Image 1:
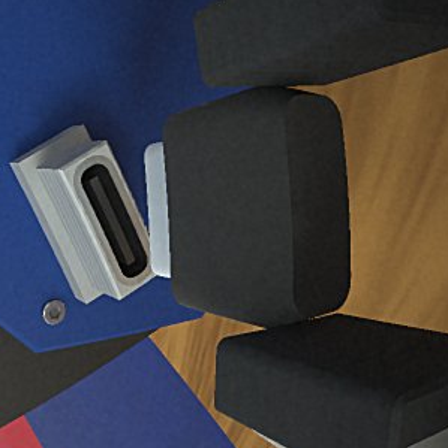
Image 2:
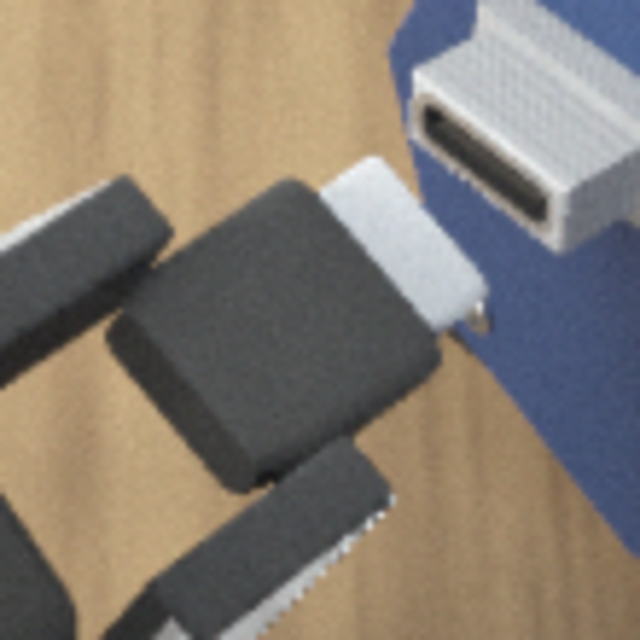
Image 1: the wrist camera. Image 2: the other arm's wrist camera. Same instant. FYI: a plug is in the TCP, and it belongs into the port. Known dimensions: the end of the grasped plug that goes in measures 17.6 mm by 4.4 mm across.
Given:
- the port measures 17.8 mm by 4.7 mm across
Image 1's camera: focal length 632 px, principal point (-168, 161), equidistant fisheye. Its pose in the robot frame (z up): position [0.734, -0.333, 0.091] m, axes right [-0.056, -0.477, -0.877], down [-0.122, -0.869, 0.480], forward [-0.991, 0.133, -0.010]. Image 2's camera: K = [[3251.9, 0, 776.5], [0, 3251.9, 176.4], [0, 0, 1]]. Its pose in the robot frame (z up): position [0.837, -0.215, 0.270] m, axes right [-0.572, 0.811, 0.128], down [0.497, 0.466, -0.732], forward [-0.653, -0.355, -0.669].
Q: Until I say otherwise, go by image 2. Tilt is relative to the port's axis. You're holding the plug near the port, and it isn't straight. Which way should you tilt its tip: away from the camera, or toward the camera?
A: toward

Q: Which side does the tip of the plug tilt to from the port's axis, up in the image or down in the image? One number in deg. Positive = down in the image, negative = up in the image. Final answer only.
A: -4

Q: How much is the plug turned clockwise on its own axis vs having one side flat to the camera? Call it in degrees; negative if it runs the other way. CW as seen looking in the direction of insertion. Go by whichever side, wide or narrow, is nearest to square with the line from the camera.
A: -8

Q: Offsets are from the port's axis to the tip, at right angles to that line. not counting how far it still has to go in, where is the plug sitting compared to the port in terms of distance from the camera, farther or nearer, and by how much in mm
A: farther, 3 mm

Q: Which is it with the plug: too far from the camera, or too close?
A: Too far from the camera, 3 mm.

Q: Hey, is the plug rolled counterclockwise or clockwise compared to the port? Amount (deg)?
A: Clockwise, 26°
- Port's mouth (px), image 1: (115, 221)
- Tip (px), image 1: (161, 209)
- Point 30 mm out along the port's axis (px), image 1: (242, 249)
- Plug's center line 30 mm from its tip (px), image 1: (304, 205)
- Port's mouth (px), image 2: (483, 163)
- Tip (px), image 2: (426, 229)
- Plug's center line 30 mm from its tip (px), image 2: (199, 391)
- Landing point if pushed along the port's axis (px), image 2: (483, 196)
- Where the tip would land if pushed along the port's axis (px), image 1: (136, 205)

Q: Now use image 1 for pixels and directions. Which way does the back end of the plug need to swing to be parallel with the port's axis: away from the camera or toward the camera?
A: Away

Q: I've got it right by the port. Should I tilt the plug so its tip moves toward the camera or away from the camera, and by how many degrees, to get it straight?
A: Tip toward the camera, 4°
